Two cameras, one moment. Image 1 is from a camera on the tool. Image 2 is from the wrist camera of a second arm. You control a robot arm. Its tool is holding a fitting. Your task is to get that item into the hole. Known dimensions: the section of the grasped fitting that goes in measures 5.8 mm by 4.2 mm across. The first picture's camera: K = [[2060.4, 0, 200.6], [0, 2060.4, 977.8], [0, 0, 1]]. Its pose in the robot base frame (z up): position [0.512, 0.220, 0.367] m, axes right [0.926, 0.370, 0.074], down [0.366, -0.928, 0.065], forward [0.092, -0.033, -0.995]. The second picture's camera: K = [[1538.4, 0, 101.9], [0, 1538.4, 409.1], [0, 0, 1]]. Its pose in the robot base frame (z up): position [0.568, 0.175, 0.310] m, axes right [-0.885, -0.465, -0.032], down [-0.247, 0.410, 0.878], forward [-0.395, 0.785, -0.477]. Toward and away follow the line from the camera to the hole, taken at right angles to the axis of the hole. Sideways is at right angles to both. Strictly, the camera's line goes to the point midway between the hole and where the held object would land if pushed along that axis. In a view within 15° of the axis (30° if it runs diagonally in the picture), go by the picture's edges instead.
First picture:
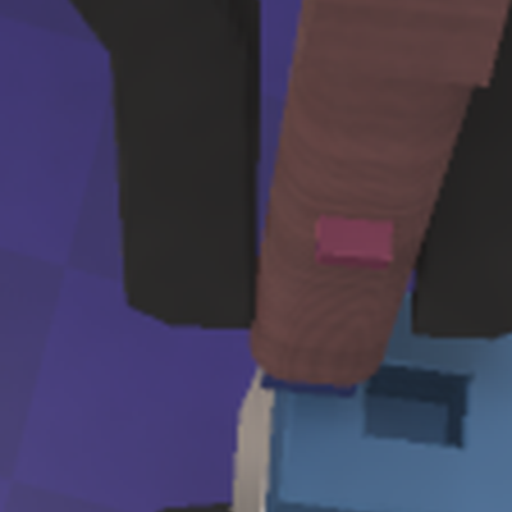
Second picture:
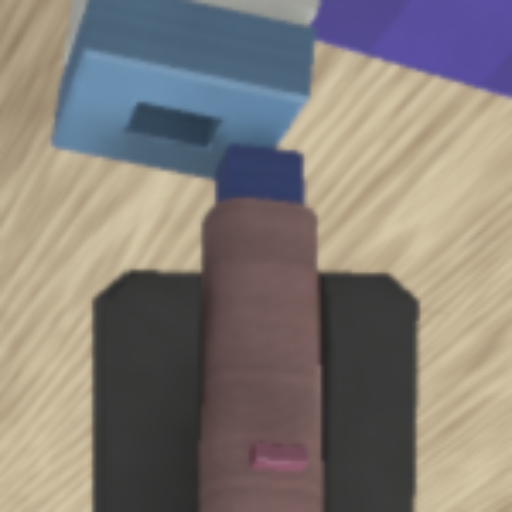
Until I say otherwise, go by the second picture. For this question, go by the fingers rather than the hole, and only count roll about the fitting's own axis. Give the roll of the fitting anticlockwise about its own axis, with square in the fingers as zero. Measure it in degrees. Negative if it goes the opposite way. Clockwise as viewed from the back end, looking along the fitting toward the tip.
-1
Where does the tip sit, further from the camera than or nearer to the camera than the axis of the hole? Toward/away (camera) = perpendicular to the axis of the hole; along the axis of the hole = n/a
Further
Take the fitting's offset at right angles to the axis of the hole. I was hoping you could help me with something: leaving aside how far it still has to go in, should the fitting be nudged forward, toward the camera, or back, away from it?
forward
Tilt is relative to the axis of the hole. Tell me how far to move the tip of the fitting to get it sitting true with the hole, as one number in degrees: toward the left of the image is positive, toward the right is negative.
-5°
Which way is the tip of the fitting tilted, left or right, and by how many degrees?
Left, 5 degrees
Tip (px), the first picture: (309, 363)
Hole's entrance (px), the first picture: (416, 403)
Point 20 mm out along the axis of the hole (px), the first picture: (509, 256)
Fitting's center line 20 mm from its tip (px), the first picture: (348, 206)
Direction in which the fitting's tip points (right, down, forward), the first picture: [-0.05, 0.12, 0.99]
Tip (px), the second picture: (258, 159)
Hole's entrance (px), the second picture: (173, 127)
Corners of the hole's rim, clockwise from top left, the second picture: (138, 102), (223, 120), (206, 150), (124, 133)
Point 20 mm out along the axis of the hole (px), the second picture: (142, 379)
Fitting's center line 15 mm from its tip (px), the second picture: (259, 345)
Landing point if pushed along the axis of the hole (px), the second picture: (259, 154)
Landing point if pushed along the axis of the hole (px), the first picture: (308, 366)
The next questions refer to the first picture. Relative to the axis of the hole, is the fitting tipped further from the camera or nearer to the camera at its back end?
Nearer
